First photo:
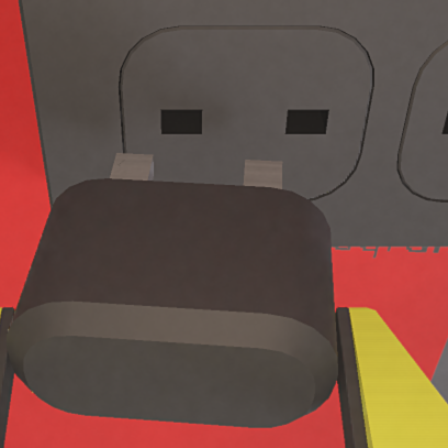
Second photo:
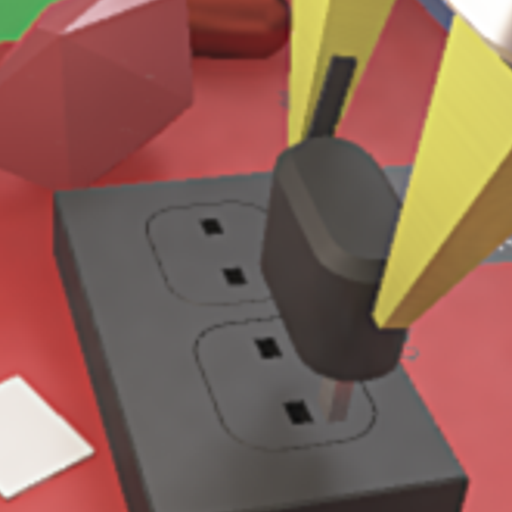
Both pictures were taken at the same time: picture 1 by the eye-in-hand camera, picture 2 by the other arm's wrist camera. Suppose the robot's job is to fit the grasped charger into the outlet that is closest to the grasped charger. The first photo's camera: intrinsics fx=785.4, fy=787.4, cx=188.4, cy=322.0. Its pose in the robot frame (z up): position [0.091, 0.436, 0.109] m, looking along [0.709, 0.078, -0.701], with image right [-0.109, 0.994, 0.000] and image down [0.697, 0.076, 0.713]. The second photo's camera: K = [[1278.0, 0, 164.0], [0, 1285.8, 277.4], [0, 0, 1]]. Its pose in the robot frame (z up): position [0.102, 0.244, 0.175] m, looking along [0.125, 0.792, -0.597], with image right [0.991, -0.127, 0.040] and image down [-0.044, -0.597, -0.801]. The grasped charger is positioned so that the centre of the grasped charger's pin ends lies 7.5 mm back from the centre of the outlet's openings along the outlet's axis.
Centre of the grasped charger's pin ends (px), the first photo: (199, 165)
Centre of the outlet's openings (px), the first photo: (244, 122)
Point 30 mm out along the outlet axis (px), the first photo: (254, 230)
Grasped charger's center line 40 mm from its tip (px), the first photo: (175, 332)
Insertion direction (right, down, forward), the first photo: [0.00, -0.71, 0.70]
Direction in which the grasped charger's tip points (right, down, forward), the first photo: [0.09, -0.71, 0.70]
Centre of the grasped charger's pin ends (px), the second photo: (314, 374)
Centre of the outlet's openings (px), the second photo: (282, 379)
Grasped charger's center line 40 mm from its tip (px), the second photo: (343, 231)
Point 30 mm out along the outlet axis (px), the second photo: (296, 270)
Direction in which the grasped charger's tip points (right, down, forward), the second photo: [-0.06, 0.74, 0.66]
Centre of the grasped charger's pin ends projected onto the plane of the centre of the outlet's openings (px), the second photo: (310, 400)
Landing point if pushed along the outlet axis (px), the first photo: (198, 141)
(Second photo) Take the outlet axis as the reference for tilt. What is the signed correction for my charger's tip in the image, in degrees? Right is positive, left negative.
2°
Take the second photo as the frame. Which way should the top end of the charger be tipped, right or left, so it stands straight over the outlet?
It should be tipped left.
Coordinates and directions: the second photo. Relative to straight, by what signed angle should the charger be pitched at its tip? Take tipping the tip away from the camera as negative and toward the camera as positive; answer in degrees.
+5°
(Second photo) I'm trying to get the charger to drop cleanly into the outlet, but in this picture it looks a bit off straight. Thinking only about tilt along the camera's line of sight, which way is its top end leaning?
Toward the camera
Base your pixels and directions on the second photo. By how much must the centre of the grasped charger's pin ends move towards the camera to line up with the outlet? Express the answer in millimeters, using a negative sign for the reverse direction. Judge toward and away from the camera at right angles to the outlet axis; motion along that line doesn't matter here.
-6
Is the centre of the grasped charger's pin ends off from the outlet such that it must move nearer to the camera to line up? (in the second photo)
No
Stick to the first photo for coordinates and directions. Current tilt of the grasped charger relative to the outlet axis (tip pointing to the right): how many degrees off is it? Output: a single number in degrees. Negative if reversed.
+5
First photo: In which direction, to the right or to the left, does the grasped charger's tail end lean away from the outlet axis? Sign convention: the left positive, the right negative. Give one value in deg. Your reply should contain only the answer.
+5
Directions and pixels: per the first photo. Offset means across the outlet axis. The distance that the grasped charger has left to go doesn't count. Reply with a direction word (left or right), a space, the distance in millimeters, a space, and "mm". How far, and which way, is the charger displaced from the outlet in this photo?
left 8 mm
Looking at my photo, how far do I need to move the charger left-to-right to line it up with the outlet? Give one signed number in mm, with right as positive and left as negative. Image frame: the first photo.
+8 mm
